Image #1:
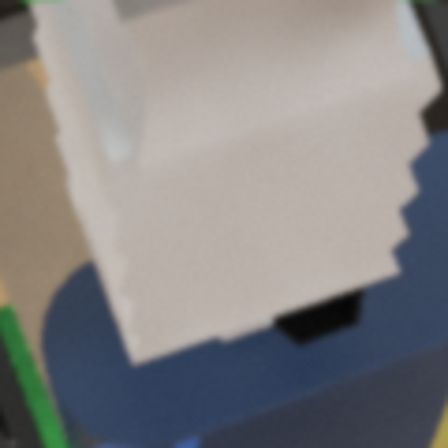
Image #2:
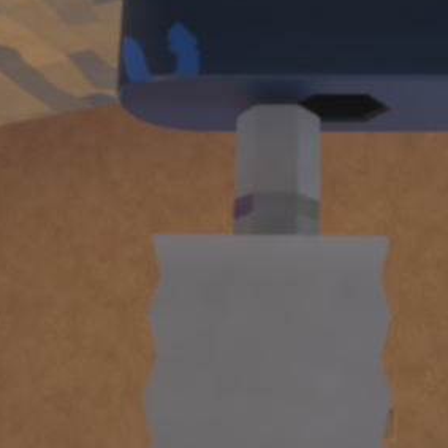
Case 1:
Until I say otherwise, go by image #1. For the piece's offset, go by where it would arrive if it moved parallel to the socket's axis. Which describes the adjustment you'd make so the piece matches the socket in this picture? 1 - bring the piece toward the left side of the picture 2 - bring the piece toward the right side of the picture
2

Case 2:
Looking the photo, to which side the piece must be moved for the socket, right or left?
Right

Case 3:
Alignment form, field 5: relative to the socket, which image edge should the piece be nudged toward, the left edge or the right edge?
Right edge

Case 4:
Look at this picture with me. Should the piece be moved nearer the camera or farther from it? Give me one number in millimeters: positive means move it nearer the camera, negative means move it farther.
-1.5 mm
